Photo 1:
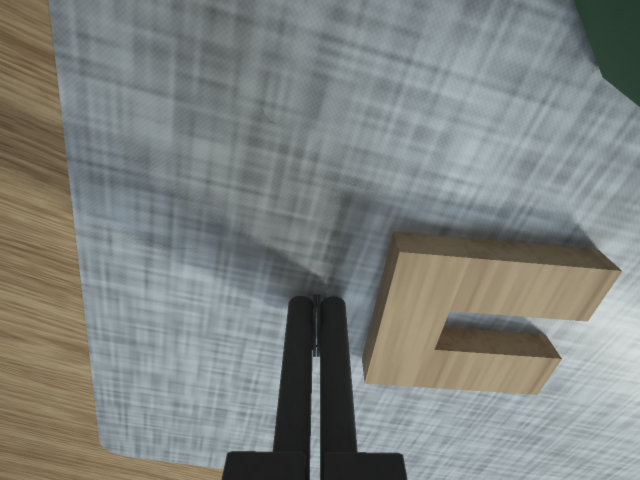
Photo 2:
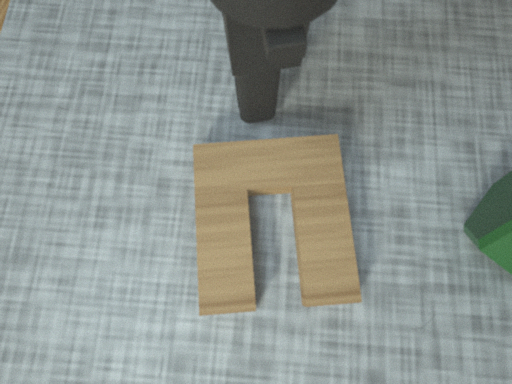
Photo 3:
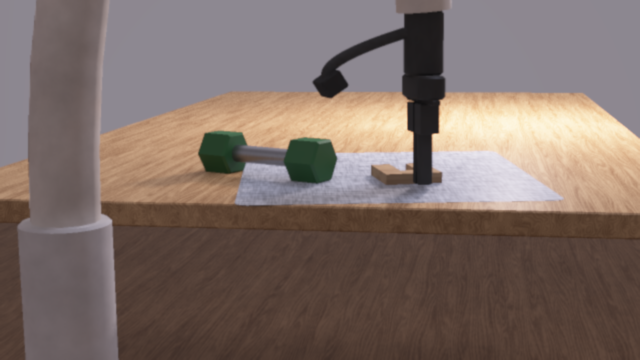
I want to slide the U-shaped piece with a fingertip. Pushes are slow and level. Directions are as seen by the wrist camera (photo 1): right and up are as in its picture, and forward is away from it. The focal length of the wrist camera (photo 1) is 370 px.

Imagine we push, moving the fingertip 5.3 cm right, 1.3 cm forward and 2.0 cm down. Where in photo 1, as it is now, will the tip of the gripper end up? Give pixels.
[430, 349]

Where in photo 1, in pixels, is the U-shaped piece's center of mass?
[464, 320]

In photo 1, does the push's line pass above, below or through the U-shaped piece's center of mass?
Below it

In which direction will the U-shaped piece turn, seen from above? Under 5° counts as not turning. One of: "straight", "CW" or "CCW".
CCW

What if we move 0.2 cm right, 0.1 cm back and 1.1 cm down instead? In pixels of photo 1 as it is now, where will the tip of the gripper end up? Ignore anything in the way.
[321, 336]
